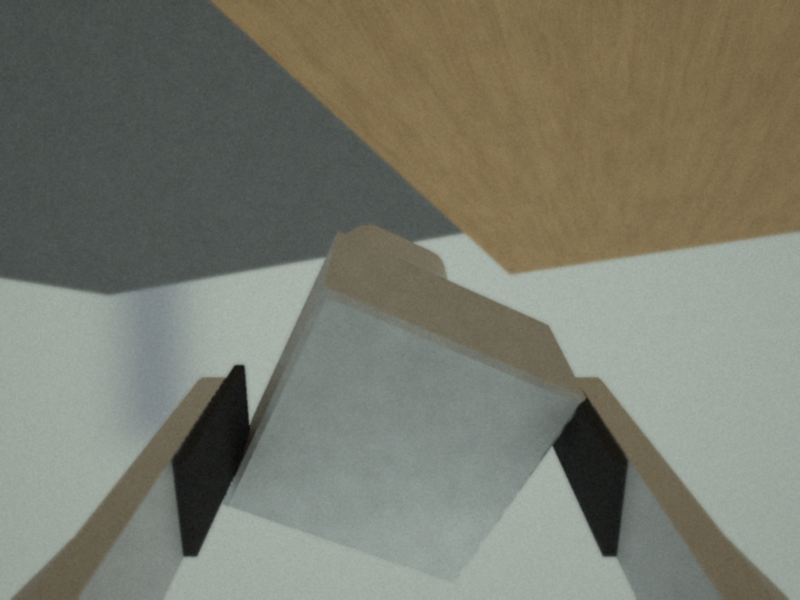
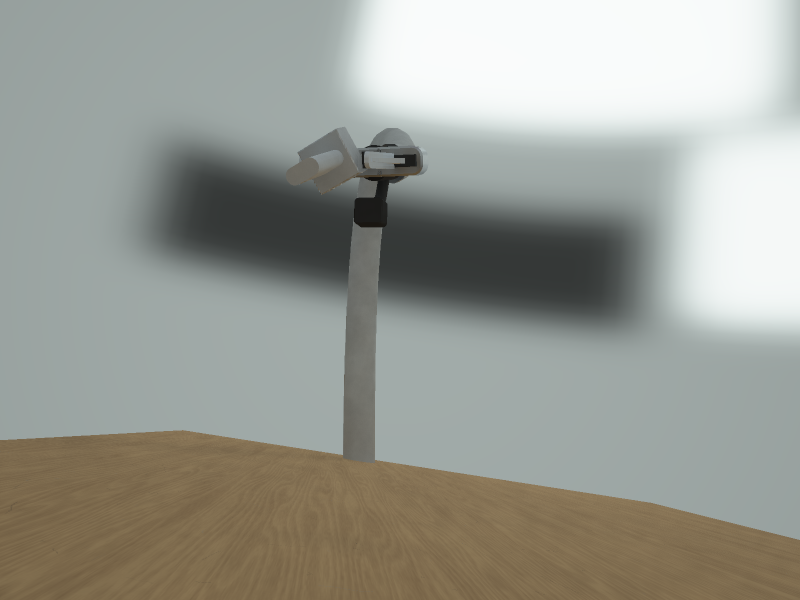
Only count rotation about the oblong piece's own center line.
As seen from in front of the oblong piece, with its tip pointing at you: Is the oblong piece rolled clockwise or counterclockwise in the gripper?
counterclockwise
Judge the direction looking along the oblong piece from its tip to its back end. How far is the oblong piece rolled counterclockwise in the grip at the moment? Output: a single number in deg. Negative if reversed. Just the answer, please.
+26
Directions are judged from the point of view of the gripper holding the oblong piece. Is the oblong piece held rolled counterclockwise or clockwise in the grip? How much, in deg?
clockwise, 26 degrees
